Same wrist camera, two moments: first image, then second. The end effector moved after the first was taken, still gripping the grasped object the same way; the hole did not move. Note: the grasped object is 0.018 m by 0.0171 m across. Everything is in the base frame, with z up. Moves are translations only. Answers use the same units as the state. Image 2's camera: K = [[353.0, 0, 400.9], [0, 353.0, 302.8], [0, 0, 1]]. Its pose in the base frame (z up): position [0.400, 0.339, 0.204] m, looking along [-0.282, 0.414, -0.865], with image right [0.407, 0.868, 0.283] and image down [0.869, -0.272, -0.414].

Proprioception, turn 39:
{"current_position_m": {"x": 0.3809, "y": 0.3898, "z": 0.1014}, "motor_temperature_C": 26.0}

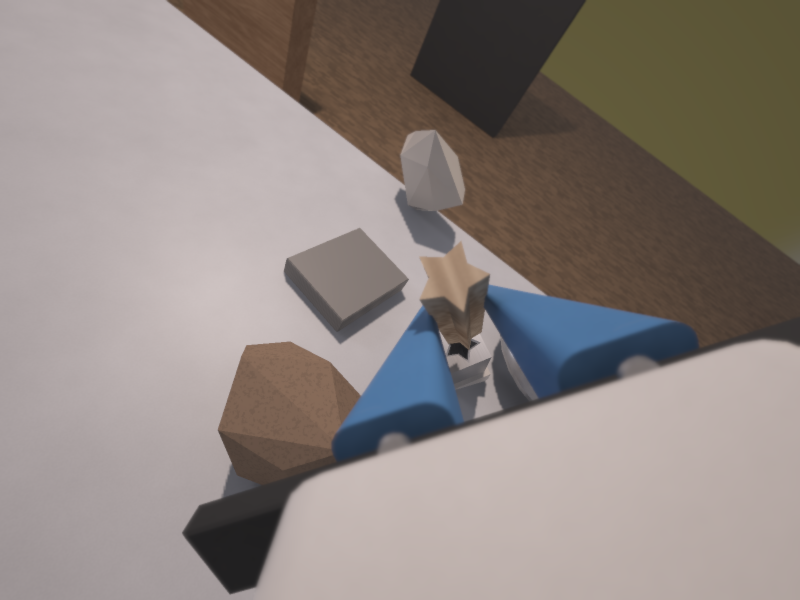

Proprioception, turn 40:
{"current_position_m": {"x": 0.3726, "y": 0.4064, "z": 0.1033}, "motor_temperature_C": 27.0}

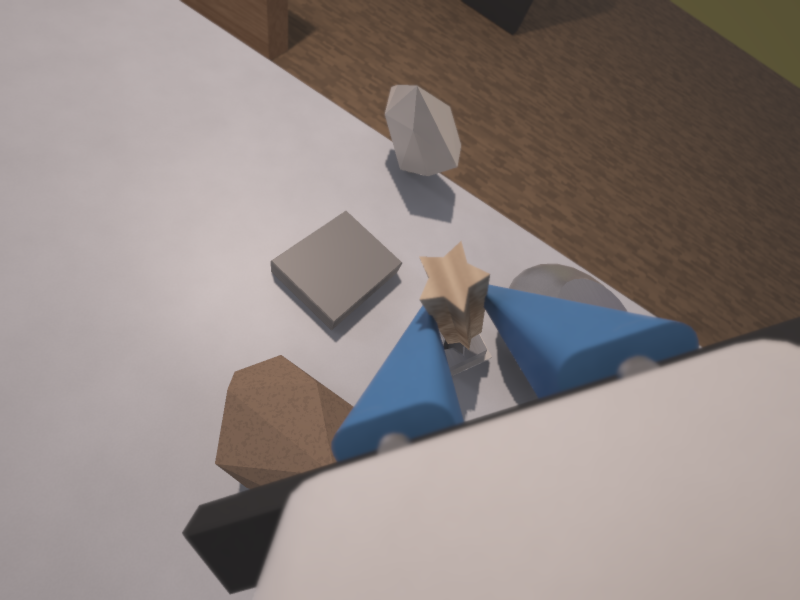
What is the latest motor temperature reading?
27.0 C

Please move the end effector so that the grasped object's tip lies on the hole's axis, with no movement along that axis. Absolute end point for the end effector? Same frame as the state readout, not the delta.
{"x": 0.3716, "y": 0.4023, "z": 0.1009}

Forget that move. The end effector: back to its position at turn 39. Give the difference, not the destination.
{"x": 0.0083, "y": -0.0166, "z": -0.0019}

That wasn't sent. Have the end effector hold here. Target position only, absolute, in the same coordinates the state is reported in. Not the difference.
{"x": 0.3726, "y": 0.4064, "z": 0.1033}
